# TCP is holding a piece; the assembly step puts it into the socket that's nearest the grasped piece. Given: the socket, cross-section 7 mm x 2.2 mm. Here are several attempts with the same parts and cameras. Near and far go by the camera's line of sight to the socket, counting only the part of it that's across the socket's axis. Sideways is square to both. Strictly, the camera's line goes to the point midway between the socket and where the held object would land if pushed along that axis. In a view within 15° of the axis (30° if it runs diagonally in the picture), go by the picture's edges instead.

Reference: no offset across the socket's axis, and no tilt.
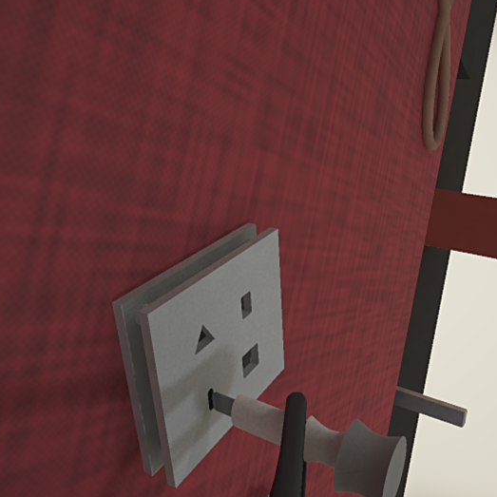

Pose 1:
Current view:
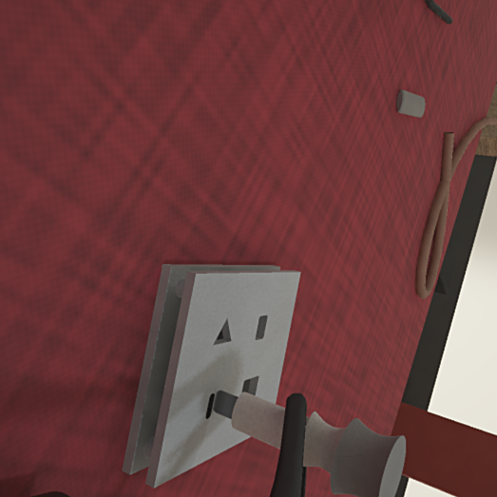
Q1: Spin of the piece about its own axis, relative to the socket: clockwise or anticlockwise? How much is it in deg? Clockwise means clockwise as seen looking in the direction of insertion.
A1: 3 degrees clockwise

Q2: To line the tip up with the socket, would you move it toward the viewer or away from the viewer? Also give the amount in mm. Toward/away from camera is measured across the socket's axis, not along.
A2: 1 mm toward

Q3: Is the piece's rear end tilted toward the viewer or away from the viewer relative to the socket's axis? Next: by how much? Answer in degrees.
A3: 1 degree toward

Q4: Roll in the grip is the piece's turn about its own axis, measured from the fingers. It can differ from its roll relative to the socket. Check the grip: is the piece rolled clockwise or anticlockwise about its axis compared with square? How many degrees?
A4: 29 degrees clockwise

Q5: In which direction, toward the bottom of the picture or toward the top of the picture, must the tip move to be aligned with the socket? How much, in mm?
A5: 2 mm down
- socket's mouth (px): (210,406)
